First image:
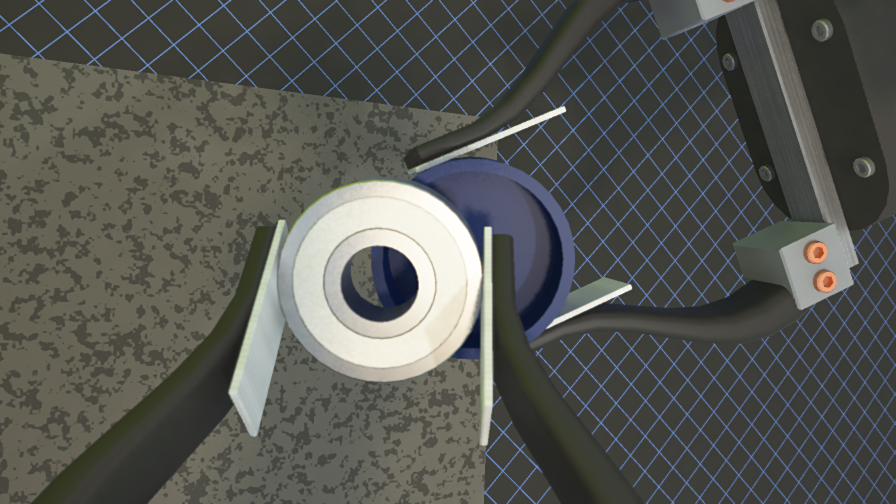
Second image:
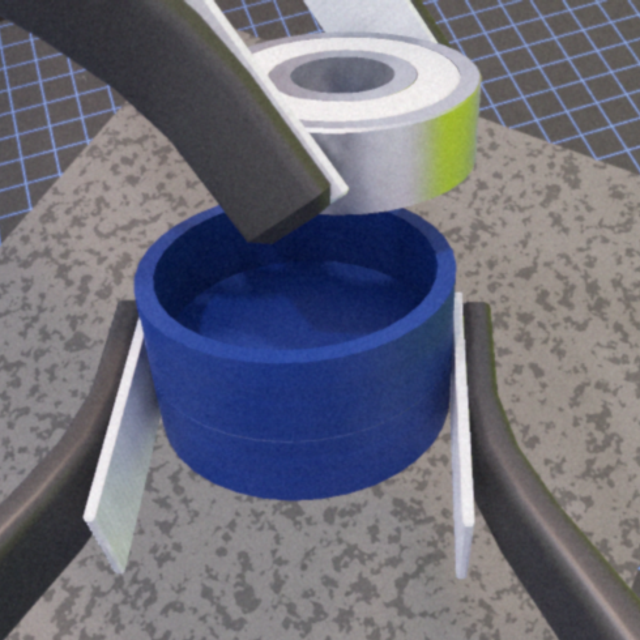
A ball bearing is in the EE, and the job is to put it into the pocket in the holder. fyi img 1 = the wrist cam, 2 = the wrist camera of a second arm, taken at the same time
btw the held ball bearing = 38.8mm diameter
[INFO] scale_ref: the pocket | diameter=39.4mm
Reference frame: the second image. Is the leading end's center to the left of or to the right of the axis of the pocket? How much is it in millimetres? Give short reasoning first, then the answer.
Leading end at [345, 151], pocket at [296, 263]
Gap along the axis ≈ 9.3 mm
Pushed straight in, it lands at [347, 207]
Its miss has a component of 53.8 px to the right
Scale that way ≈ 6.8 px/mm
Offset = 53.8 / 6.8 = 7.9 mm
Answer: right, 7.9 mm
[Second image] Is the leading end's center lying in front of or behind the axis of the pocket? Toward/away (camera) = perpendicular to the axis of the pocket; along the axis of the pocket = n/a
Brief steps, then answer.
Leading end at [345, 151], pocket at [296, 263]
Gap along the axis ≈ 9.3 mm
Pushed straight in, it lands at [347, 207]
Its miss has a component of 53.7 px away from the viewer
Scale that way ≈ 3.4 px/mm
Offset = 53.7 / 3.4 = 15.8 mm
Answer: behind
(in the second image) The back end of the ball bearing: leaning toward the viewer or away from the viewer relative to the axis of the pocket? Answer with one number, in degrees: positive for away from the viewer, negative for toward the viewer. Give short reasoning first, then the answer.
If it were straight, the ball bearing would be seen about 66° from end-on
It's seen about 65° from end-on
Its back end leans 66 - 65 = 1° toward the viewer, so its leading end points away from the viewer
Answer: -1
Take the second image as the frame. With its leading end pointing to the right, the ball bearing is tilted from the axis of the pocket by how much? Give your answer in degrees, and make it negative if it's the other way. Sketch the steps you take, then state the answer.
Leading end at [345, 151]
10 mm back along its center line: [343, 85]
If it were straight, that would be at [342, 85]
The difference has a component of 0.1 px to the right
At about 7.07 px/mm, that's 0.1 / 7.07 = 0.0 mm
Its back end leans asin(0.0 / 10) = 0° that way
Answer: 0
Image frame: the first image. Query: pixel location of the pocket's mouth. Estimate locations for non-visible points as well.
[472, 261]
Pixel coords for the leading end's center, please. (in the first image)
[386, 272]
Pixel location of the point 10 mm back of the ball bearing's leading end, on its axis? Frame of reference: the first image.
[380, 282]
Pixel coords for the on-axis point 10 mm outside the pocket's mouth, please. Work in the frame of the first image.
[473, 270]
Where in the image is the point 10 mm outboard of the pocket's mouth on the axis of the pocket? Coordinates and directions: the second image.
[291, 199]
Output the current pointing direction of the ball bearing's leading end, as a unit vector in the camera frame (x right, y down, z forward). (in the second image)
[0.01, 0.80, 0.59]
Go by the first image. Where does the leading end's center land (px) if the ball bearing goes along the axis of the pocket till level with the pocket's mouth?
[391, 263]
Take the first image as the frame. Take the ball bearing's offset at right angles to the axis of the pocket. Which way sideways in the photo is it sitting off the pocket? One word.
left
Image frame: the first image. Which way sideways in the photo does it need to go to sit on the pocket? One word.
right
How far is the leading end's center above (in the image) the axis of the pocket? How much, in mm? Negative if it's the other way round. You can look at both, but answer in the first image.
-0.5
